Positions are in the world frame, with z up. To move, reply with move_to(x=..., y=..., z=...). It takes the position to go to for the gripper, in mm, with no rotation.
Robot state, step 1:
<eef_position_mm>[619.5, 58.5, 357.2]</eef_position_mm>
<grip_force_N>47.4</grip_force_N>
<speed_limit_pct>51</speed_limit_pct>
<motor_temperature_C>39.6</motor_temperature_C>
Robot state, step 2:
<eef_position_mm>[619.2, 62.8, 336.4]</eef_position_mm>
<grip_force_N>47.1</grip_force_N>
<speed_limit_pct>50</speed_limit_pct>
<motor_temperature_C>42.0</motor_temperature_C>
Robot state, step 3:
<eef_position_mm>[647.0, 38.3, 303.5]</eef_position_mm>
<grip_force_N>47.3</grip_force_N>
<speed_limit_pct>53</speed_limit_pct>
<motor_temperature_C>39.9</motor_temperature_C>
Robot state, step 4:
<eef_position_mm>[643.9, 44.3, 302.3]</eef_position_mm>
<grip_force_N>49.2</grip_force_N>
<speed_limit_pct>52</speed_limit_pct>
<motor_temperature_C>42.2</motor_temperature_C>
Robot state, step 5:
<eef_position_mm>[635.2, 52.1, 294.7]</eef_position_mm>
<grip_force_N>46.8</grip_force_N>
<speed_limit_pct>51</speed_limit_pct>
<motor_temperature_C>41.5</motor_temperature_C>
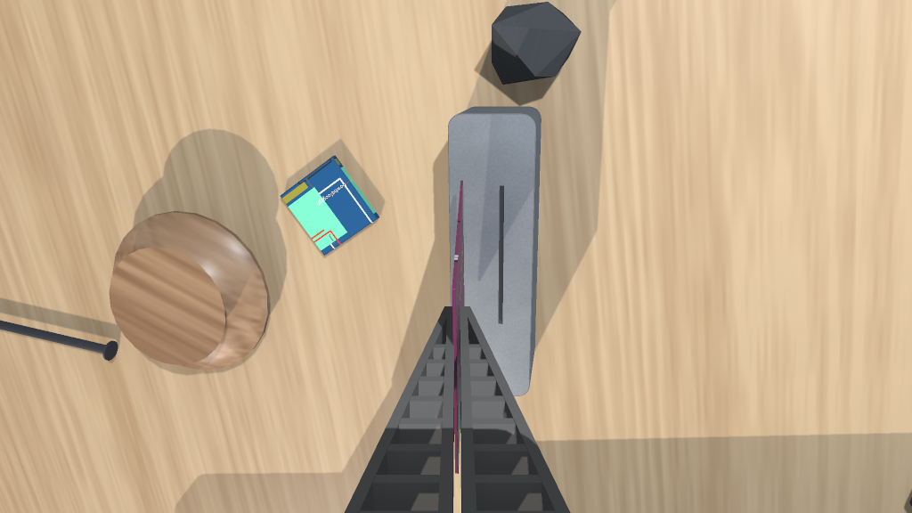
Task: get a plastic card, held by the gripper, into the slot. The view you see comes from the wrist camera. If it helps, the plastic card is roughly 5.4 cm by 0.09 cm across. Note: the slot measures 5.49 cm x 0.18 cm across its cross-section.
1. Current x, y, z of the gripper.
[635.2, 52.1, 294.7]
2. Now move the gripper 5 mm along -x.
move_to(x=630.2, y=52.1, z=294.7)
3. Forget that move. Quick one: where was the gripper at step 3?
[647.0, 38.3, 303.5]
